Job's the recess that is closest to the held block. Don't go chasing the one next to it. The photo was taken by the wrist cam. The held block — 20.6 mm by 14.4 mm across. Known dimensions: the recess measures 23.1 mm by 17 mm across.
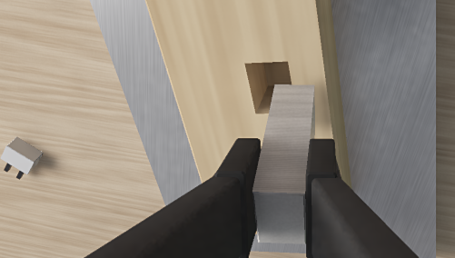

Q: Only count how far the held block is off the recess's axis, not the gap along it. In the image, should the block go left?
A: Yes
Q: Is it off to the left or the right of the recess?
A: right
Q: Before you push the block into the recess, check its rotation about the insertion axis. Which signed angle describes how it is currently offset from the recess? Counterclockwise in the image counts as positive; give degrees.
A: -7°
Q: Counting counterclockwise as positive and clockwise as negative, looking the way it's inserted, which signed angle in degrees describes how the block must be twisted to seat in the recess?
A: 7°
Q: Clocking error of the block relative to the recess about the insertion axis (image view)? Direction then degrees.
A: CW 7 deg
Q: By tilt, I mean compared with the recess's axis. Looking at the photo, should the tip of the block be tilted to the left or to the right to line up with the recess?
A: To the right.
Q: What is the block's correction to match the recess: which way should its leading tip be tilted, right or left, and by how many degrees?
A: Right, 6 degrees
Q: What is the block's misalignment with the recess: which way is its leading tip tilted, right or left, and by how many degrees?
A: Left, 6 degrees
